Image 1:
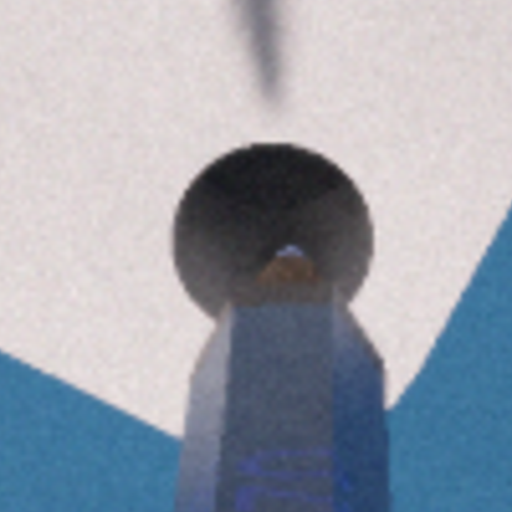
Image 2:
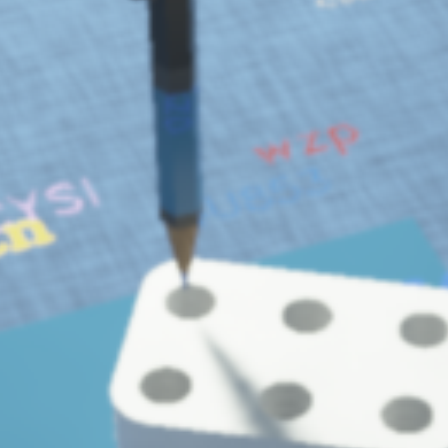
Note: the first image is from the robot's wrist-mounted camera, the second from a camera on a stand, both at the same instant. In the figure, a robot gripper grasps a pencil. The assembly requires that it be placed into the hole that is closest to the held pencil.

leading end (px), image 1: (292, 253)
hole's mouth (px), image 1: (272, 241)
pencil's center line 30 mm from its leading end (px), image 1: (285, 422)
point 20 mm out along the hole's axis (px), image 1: (270, 341)
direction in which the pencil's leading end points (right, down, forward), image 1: [0.02, -0.34, 0.94]
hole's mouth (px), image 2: (190, 301)
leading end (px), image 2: (185, 287)
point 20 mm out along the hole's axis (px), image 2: (186, 233)
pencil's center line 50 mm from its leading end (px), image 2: (176, 104)
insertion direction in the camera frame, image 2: [-0.06, 0.66, 0.75]
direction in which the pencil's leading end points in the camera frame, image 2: [-0.07, 0.67, 0.74]
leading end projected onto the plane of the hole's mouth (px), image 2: (186, 305)
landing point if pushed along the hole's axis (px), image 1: (292, 229)
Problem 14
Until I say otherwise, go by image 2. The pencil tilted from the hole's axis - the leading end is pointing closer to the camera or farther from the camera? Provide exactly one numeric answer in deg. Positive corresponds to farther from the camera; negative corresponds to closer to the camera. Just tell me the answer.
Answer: -1
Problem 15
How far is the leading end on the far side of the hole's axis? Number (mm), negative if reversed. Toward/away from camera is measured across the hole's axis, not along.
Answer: -1.0
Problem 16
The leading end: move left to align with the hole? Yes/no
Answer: no
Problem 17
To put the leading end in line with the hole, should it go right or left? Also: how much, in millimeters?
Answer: right, 0.9 mm
